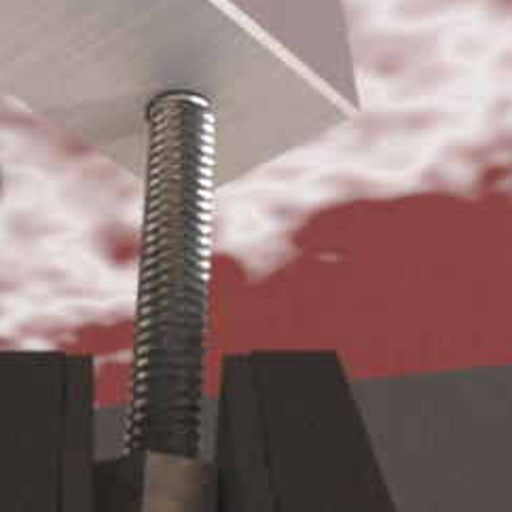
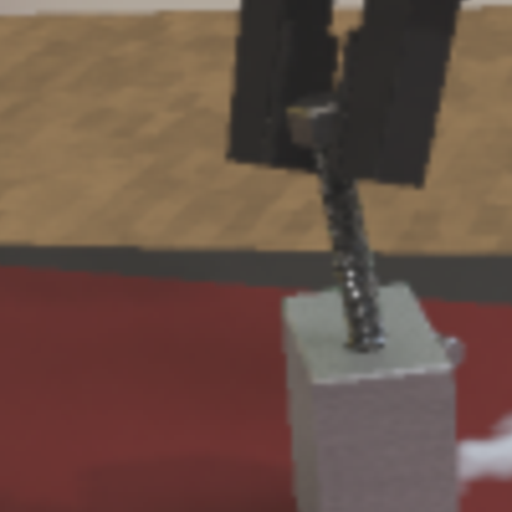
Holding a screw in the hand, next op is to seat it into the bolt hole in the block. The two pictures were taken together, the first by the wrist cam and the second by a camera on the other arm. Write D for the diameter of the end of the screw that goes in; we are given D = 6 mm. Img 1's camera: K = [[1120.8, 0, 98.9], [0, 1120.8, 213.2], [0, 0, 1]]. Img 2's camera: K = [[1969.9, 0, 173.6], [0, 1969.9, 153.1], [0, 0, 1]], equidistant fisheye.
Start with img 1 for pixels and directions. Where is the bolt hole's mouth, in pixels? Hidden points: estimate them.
[178, 112]
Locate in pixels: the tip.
[183, 111]
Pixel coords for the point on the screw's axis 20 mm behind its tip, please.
[170, 313]
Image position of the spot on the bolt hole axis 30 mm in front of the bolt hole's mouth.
[195, 418]
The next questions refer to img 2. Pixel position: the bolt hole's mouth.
[364, 344]
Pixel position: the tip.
[368, 340]
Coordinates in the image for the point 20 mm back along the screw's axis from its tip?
[344, 219]
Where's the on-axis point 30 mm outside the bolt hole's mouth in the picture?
[352, 156]
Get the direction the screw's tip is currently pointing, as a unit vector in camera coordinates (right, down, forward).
[0.21, 0.94, 0.27]
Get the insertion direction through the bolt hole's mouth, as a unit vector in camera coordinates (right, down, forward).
[0.09, 0.96, 0.26]
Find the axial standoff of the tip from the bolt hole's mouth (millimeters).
0
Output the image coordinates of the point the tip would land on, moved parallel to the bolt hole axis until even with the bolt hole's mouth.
[368, 343]
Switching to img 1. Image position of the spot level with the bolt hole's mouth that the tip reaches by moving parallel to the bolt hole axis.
[182, 107]
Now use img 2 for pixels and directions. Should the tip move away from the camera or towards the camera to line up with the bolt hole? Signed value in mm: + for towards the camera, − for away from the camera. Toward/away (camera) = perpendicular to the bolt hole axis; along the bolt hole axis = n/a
0
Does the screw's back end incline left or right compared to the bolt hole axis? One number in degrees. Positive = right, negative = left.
-6.9
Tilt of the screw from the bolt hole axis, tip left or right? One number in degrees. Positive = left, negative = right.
-6.9
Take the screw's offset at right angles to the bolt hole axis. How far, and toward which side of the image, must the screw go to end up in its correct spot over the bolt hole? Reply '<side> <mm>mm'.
left 1mm
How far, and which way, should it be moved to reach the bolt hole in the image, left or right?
1 mm left
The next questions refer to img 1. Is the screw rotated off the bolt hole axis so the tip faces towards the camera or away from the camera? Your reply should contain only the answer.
towards
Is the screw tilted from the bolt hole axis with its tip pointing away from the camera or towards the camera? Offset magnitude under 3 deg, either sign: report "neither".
towards
